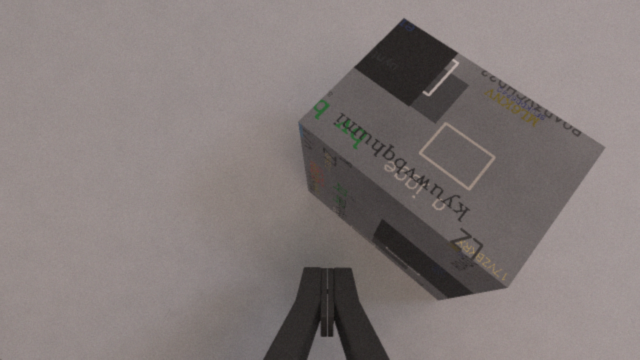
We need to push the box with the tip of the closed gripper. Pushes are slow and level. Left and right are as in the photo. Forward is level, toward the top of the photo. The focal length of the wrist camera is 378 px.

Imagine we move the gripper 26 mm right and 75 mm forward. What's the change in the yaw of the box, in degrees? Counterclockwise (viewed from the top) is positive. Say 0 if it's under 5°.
-32

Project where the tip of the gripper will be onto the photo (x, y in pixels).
(377, 127)

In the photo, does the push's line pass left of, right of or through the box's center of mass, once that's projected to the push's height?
Left of it

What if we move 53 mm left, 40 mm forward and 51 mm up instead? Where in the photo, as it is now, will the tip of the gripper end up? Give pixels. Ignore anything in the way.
(179, 147)

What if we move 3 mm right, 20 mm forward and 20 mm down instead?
(333, 242)

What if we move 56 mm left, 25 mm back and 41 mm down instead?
(221, 334)

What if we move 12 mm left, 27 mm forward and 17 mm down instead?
(303, 227)

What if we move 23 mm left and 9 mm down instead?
(279, 279)

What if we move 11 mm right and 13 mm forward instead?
(351, 248)

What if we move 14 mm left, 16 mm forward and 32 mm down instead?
(301, 254)

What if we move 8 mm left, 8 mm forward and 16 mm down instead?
(310, 264)
